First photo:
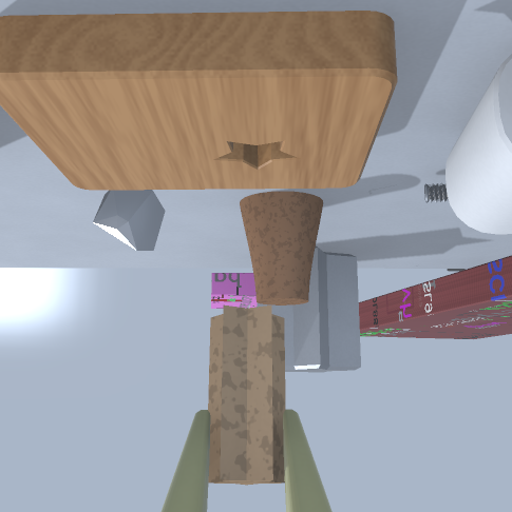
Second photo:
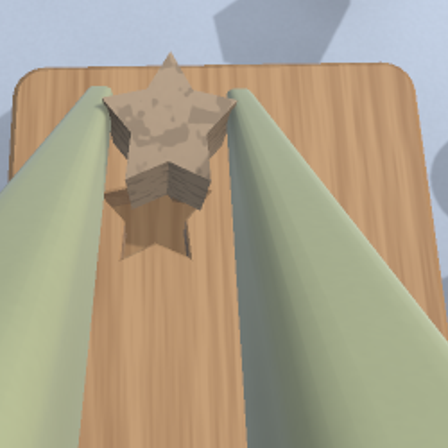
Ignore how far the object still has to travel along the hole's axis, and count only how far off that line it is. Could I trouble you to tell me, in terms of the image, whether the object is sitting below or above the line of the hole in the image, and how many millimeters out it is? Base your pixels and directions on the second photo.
Below, 2 mm
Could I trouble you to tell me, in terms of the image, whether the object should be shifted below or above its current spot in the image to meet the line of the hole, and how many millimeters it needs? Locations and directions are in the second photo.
Above, 2 mm
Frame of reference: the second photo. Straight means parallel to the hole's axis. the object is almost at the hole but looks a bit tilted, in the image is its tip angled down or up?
its tip is angled up.
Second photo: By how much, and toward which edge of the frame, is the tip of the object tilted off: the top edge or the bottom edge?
9° toward the top edge
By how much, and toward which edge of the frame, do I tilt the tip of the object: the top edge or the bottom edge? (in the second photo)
9° toward the bottom edge
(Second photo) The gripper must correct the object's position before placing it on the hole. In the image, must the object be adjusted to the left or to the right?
To the left
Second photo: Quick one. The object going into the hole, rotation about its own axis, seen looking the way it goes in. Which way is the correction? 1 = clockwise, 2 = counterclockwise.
2
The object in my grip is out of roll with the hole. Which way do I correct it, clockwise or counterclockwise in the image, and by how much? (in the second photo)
Counterclockwise, by 2°.
